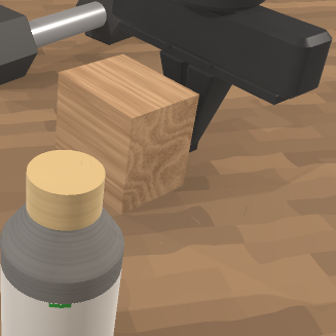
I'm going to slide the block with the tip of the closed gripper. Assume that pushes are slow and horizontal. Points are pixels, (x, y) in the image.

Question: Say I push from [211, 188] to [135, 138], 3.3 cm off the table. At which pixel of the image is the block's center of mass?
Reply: [122, 130]

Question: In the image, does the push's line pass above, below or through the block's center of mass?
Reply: Through it

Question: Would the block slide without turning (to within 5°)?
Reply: Yes.
